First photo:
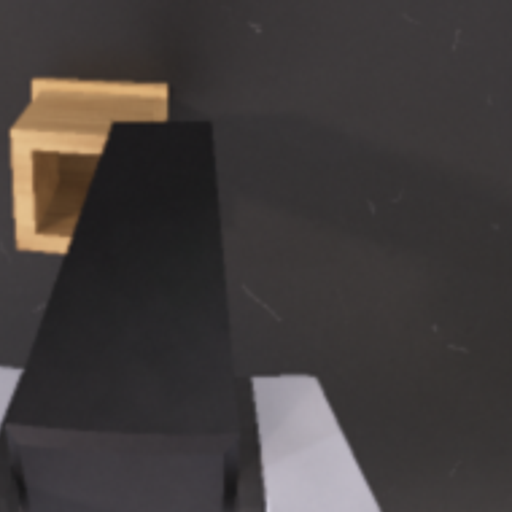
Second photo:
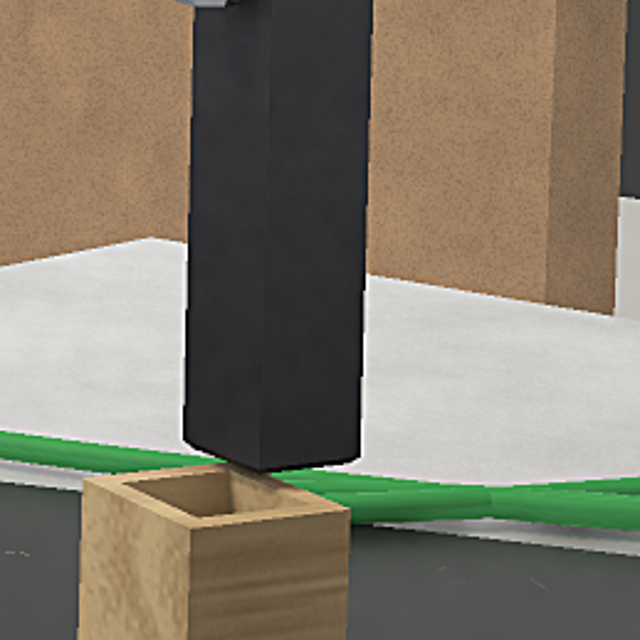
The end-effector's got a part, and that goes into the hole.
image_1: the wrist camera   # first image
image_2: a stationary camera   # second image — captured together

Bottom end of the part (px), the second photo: [270, 456]
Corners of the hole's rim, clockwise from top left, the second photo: [120, 482], [229, 470], [310, 504], [197, 518]
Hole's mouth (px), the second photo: [214, 493]
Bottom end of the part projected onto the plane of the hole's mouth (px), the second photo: [269, 467]
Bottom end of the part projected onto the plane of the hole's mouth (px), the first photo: [163, 161]
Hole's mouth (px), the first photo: [80, 196]
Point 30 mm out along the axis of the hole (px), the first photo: [50, 277]
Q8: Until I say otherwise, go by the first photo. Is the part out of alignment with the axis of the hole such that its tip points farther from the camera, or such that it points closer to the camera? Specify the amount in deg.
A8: Farther, 1°
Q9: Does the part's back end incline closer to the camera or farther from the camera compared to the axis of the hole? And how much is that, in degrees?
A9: Closer, 1°
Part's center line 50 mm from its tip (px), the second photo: [279, 110]
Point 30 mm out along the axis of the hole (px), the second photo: [220, 279]
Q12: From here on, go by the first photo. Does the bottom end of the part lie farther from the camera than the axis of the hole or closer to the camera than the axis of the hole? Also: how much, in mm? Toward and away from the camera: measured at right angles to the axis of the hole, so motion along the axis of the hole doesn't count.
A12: Closer, 11.6 mm
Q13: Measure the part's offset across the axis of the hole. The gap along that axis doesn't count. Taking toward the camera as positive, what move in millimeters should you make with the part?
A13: -11.6 mm
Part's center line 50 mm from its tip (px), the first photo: [146, 316]
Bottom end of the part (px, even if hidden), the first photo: [162, 164]
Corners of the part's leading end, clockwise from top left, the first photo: [119, 124], [205, 125], [205, 201], [121, 200]
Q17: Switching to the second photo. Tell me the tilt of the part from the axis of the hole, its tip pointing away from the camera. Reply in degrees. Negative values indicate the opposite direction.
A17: -1
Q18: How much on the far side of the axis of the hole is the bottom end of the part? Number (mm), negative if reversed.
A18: 16.0
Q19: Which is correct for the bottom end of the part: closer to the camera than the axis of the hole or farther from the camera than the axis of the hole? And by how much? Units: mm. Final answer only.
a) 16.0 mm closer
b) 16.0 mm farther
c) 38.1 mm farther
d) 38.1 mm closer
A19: b
